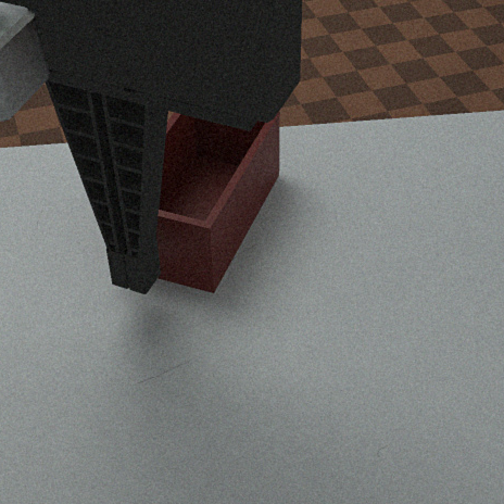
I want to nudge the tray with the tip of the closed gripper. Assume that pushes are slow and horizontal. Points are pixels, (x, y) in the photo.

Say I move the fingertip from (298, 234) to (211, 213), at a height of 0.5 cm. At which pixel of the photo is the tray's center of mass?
(201, 193)

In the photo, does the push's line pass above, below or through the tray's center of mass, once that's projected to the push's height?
Through it

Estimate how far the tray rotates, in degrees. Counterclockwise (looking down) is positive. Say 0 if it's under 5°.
0
